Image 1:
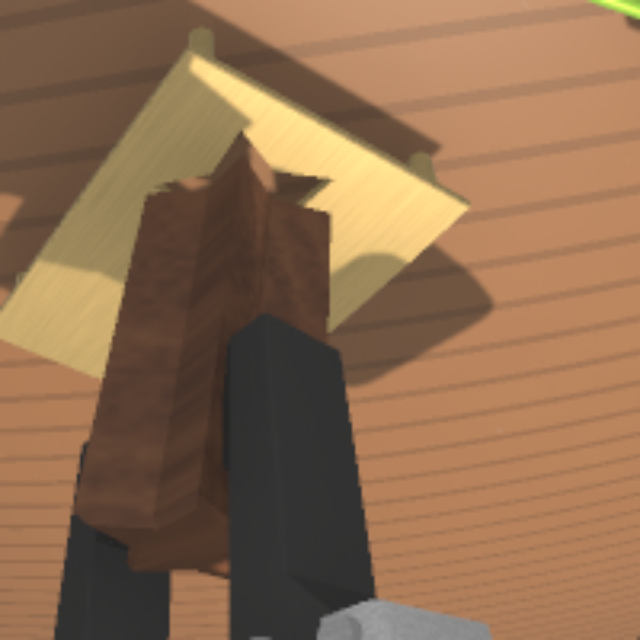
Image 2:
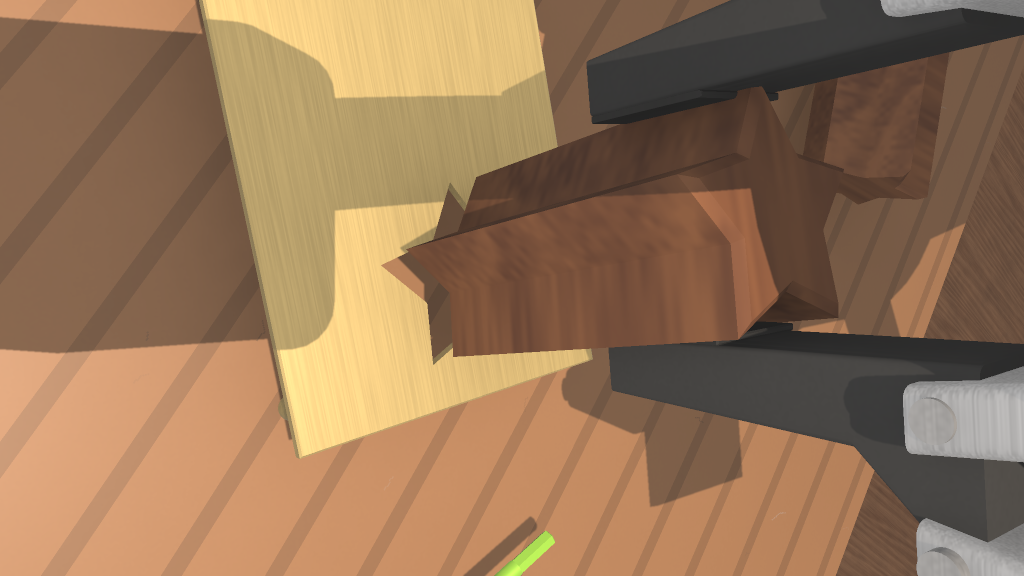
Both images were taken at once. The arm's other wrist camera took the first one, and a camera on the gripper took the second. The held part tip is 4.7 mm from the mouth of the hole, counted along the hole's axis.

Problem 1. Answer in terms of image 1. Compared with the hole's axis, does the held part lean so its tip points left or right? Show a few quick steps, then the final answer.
Tip at (237, 219)
50 mm back along its center line: (206, 455)
If it were straight, that would be at (238, 449)
The difference has a component of 32.7 px left
At about 6.71 px/mm, that's 32.7 / 6.71 = 4.9 mm
Its back end leans asin(4.9 / 50) = 6° that way, so its tip points right
So: right

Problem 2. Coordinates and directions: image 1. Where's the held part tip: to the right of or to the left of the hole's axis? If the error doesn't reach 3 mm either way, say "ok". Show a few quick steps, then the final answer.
Tip at (237, 219), hole at (244, 204)
Gap along the axis ≈ 4.7 mm
Pushed straight in, it lands at (237, 202)
Its miss has a component of 7.4 px left
Scale that way ≈ 5.18 px/mm
Offset = 7.4 / 5.18 = 1.4 mm
So: ok

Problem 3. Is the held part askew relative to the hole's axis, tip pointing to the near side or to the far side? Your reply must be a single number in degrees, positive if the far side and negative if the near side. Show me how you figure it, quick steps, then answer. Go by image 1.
Tip at (237, 219)
50 mm back along its center line: (206, 455)
If it were straight, that would be at (238, 449)
The difference has a component of 7.5 px to the far side
At about 3.32 px/mm, that's 7.5 / 3.32 = 2.3 mm
Its back end leans asin(2.3 / 50) = 3° that way, so its tip points to the near side
So: -3

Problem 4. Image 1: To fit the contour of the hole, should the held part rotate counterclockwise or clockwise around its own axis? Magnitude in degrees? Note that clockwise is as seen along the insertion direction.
counterclockwise, 6°
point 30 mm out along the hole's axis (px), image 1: (246, 324)
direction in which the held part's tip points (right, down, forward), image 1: [0.10, -0.64, 0.76]
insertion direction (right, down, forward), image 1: [0.01, -0.61, 0.80]
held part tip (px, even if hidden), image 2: (485, 272)
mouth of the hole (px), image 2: (467, 276)
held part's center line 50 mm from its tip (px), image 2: (687, 232)
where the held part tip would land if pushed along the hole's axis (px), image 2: (472, 272)

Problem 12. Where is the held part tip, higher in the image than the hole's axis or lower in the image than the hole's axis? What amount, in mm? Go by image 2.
higher, 0.7 mm
